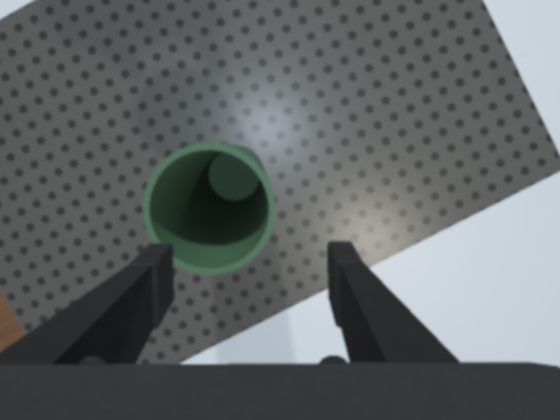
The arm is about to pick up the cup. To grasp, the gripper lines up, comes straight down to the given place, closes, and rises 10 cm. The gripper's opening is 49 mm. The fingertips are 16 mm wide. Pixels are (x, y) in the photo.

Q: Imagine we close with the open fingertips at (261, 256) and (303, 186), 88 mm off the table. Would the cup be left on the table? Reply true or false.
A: true
